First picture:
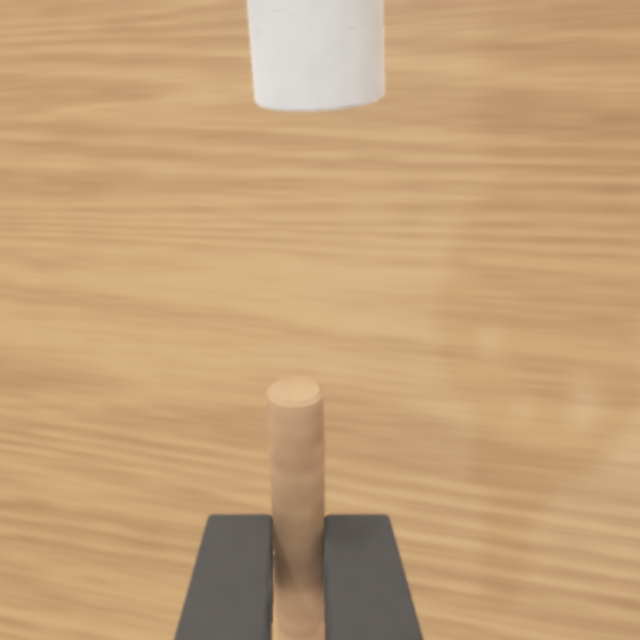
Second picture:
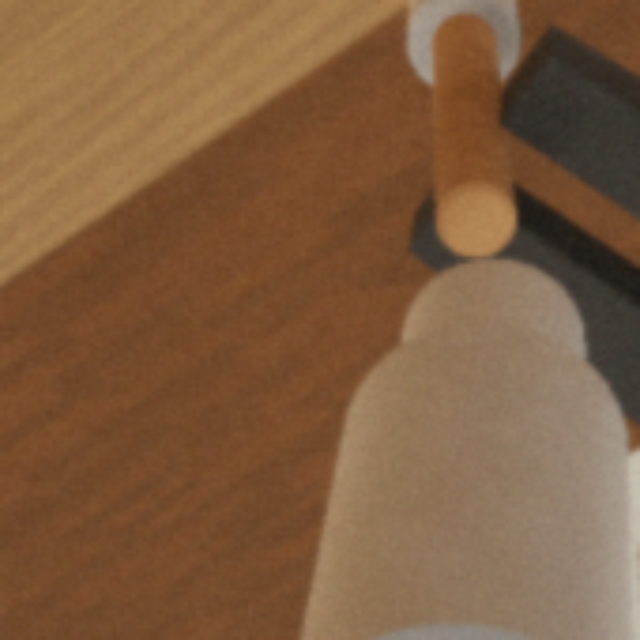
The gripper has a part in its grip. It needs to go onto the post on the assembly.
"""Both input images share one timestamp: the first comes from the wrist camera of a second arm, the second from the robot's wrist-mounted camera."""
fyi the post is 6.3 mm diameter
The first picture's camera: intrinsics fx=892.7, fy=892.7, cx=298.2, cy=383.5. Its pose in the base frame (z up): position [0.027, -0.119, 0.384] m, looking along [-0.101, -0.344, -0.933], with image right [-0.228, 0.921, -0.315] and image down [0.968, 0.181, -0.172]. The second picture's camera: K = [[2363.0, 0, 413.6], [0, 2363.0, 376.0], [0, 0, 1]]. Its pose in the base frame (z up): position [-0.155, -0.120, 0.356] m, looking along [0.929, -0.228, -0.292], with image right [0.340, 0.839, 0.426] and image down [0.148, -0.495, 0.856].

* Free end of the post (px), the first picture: [295, 388]

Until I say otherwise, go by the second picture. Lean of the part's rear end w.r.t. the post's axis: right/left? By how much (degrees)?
4° left

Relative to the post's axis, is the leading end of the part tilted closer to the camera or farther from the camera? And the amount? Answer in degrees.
0°
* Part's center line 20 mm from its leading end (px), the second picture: [482, 480]
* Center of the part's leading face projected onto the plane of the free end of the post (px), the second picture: [481, 183]
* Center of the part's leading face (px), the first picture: [319, 99]
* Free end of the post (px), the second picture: [476, 222]
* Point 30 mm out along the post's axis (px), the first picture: [288, 108]
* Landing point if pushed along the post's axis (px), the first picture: [321, 380]
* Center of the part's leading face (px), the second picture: [493, 340]
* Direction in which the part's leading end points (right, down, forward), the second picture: [0.06, -0.42, 0.90]

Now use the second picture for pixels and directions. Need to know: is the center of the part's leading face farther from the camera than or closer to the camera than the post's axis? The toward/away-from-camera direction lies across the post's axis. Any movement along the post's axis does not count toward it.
Closer
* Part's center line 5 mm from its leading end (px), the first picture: [317, 42]
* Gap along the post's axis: 30.4 mm

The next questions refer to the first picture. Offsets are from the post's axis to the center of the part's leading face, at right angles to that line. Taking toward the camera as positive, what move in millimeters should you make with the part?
1.5 mm

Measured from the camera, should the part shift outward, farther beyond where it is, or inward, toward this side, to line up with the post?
Inward
